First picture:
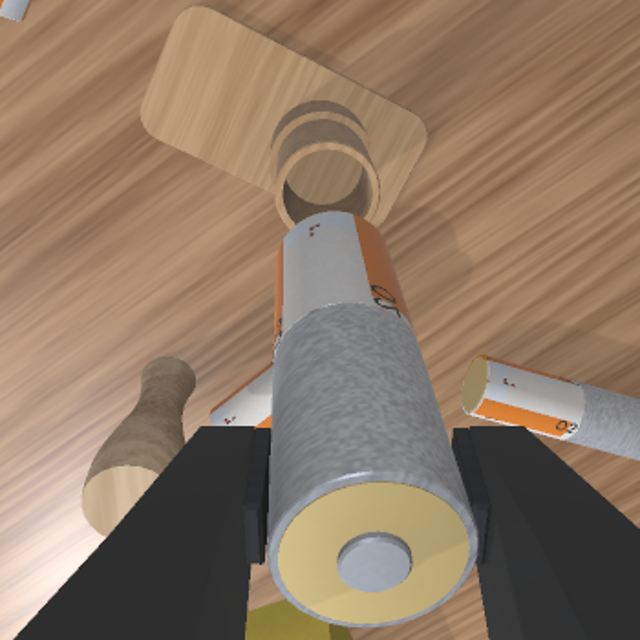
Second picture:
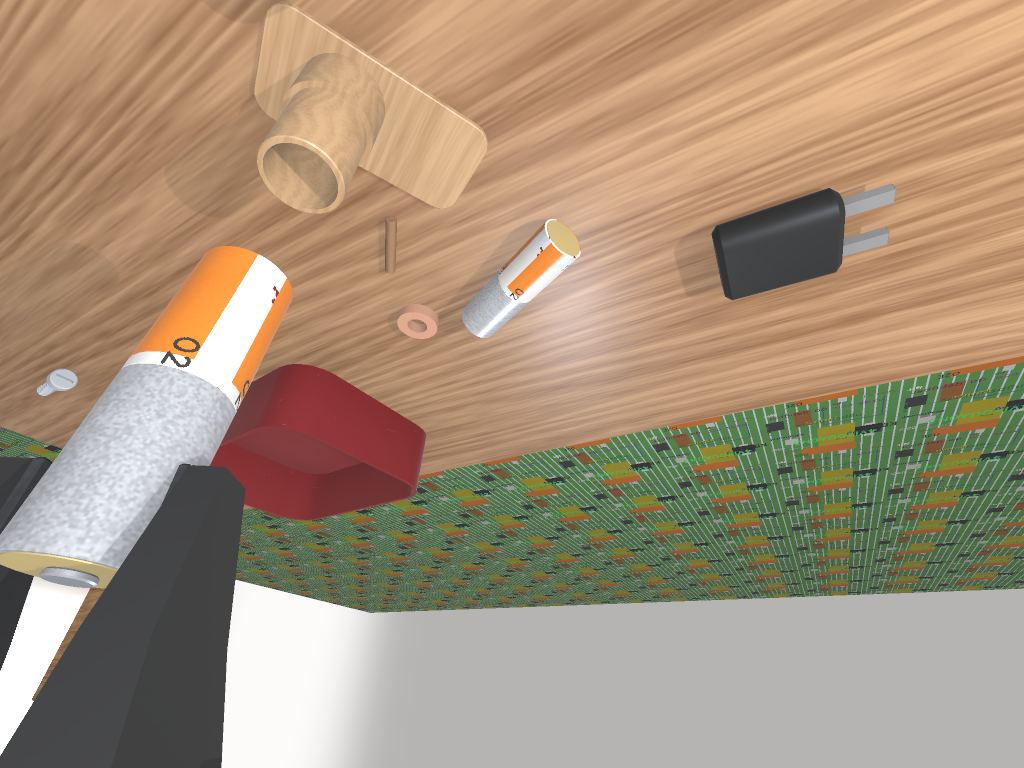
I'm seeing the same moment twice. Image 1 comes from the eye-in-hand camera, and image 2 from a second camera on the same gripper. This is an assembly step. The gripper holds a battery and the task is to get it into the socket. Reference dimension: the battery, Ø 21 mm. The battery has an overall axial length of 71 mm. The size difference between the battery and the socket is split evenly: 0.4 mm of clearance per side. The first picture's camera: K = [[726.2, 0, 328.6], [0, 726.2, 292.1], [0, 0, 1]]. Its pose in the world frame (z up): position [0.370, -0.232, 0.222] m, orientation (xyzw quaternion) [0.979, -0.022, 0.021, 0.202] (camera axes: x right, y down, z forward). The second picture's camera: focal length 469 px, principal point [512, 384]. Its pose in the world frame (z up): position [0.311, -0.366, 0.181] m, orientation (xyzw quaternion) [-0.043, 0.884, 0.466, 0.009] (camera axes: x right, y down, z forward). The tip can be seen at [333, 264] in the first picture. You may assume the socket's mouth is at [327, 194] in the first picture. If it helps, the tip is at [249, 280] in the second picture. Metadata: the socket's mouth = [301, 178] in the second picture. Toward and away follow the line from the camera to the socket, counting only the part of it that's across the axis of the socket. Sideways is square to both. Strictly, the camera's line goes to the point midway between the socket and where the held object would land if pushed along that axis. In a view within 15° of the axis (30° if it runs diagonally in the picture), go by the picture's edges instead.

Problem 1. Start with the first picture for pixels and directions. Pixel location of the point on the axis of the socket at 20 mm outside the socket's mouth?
[332, 219]
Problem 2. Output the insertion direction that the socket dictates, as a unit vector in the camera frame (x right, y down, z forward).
[-0.05, -0.40, 0.92]
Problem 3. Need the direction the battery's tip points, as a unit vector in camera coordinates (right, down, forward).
[-0.05, -0.45, 0.89]
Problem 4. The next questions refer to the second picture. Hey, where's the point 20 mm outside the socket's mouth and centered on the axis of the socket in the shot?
[279, 219]
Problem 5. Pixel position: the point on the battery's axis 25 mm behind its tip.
[203, 356]
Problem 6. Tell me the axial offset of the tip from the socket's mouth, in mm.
45.0
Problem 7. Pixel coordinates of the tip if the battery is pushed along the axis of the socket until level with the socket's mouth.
[304, 176]
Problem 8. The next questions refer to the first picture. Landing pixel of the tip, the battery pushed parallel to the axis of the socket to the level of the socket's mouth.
[322, 197]
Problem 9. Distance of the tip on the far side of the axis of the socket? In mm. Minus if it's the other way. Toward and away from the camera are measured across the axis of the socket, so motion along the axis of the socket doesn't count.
0.5
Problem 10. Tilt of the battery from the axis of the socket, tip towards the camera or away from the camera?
towards
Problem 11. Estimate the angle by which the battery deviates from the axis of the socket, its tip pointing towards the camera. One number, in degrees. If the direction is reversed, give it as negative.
3
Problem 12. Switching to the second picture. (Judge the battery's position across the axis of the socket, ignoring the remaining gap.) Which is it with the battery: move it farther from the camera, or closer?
Move it farther from the camera, 1.3 mm.
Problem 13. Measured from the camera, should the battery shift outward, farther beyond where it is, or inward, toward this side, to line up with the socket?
Outward
